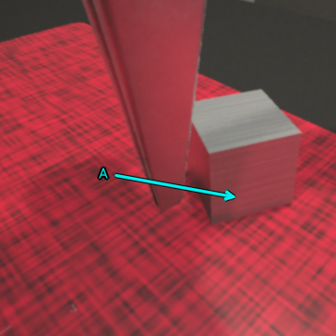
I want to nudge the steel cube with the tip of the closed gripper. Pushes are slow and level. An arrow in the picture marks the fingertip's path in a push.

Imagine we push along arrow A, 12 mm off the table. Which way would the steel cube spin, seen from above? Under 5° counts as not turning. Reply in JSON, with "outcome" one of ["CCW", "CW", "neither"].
{"outcome": "CCW"}
